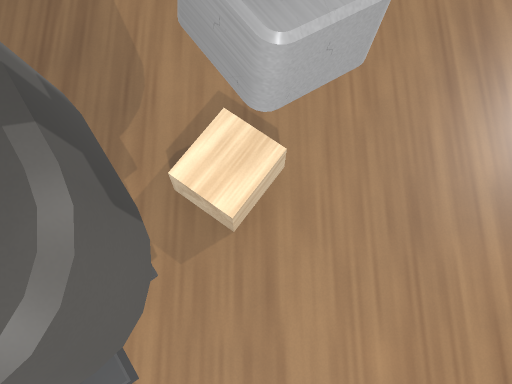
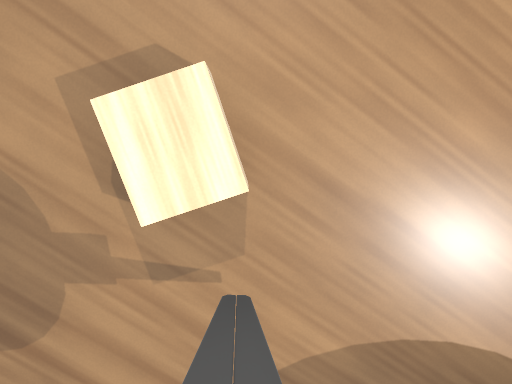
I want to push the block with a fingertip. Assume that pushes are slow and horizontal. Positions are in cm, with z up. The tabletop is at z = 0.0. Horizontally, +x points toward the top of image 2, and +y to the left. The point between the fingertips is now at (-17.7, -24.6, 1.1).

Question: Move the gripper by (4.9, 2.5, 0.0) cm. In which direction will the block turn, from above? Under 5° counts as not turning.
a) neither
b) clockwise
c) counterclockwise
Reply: b

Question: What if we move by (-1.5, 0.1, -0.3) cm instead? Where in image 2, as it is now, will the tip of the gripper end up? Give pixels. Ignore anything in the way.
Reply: (233, 334)

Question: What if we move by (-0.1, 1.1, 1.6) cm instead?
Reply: (197, 328)
